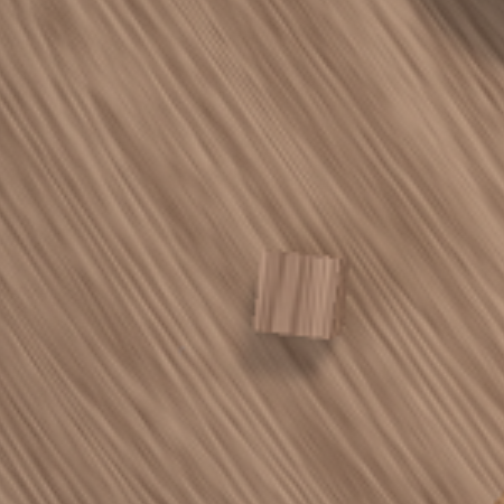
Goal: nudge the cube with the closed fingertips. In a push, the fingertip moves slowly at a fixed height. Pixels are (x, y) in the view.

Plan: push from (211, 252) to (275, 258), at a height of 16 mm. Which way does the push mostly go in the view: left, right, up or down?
right

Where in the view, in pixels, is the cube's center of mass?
(303, 293)

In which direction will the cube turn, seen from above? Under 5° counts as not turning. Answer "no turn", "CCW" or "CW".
CW
